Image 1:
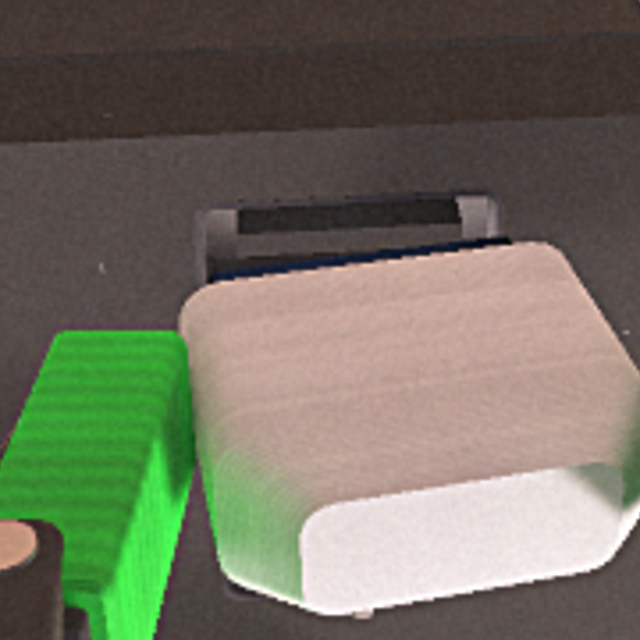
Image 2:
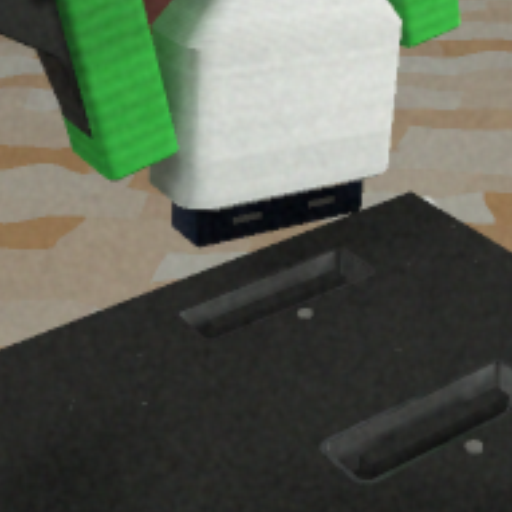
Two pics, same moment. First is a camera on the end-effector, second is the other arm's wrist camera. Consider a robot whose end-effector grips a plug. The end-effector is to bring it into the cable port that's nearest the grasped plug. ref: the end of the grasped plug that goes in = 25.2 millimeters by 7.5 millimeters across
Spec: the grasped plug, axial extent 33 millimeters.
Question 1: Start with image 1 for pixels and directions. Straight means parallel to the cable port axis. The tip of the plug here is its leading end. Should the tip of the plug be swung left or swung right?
It should be swung right.
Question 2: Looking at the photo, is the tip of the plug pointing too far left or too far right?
It's pointing too far left.
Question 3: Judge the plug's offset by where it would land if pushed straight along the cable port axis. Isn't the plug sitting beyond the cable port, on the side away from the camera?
No
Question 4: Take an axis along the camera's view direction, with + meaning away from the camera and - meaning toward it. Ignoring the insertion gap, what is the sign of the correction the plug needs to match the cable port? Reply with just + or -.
+
